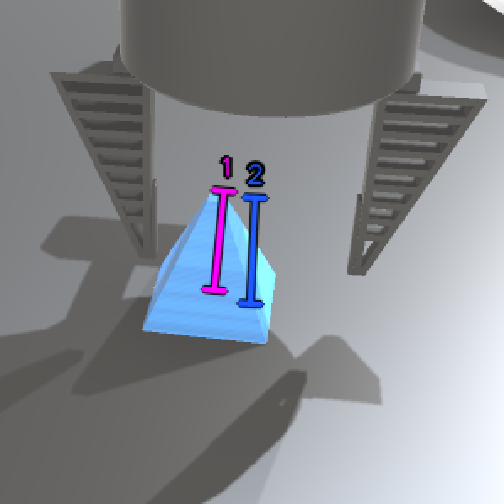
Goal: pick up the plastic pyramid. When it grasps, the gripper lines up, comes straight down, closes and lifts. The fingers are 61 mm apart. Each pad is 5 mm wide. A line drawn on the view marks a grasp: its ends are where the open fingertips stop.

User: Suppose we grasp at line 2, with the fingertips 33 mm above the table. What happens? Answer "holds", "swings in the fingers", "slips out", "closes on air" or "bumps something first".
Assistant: closes on air
